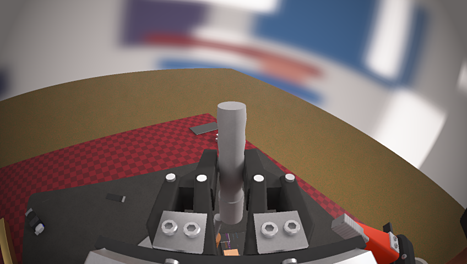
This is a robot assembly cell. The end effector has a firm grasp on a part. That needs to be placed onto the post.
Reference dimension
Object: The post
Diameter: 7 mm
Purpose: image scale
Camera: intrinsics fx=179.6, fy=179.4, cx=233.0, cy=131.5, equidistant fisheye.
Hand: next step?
Tilt the part's rear end 11.5° to the right, pivoting on its lower end. Shift the part 8.6 mm to the left and 2.4 mm toward the viewer. Then slide it straight on.

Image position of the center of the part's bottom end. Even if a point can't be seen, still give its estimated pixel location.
x=231, y=215

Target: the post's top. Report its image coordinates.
x=218, y=217

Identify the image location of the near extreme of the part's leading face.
x=228, y=224

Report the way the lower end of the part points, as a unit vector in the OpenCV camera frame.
[-0.01, 0.90, 0.44]

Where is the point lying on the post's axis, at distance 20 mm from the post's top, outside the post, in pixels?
x=222, y=202

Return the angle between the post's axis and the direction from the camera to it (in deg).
32.8

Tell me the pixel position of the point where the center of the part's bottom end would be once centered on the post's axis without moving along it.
x=219, y=214

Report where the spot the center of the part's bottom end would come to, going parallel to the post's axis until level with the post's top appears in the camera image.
x=230, y=218
